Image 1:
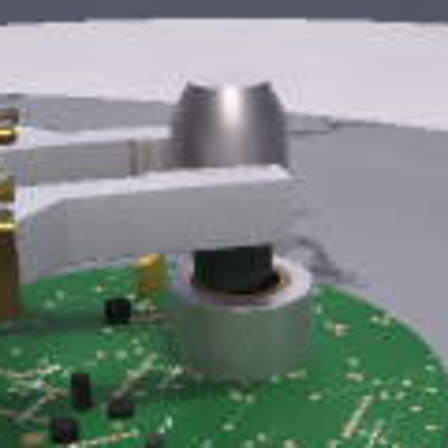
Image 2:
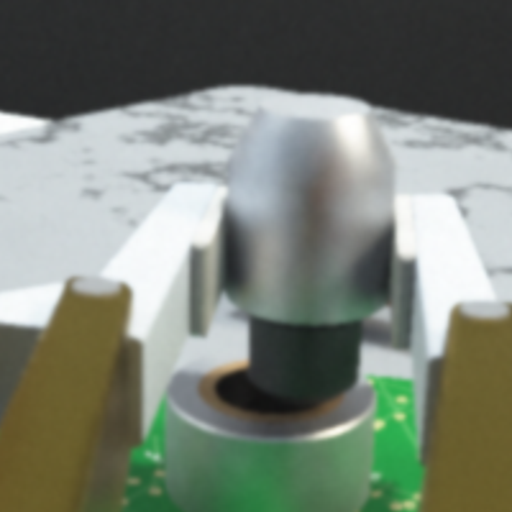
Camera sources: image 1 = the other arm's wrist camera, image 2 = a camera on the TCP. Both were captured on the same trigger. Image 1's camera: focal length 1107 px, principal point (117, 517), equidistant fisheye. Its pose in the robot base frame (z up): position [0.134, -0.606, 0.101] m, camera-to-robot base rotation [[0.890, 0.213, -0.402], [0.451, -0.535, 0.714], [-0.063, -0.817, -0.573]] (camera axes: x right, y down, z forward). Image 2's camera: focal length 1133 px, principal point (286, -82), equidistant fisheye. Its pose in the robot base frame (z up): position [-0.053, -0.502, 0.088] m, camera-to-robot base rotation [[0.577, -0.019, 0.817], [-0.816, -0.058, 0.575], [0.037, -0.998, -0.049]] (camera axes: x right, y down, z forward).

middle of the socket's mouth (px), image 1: (240, 278)
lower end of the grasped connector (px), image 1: (232, 280)
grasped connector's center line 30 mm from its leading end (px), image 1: (229, 126)
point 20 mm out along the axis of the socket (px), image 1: (239, 180)
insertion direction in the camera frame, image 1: [0.06, 0.82, 0.57]
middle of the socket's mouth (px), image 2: (271, 389)
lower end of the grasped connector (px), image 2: (302, 388)
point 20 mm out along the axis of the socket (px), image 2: (276, 252)
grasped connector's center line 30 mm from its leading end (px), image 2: (312, 174)
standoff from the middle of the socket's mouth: 2 mm
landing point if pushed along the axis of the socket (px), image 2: (302, 398)
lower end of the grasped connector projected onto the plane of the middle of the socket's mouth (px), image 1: (233, 288)
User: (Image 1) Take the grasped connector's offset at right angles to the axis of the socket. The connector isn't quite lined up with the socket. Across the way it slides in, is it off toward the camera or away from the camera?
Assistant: toward
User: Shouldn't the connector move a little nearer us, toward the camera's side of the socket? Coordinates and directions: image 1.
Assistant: No
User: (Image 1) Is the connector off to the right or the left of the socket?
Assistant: It's off to the left.
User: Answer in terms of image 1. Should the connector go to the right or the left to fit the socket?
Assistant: It should go to the right.
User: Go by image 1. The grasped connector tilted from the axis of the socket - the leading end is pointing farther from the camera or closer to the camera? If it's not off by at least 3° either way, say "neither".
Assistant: neither
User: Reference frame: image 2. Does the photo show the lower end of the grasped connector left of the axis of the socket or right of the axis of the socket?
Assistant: right
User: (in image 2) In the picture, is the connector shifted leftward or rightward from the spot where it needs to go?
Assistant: It's shifted rightward.
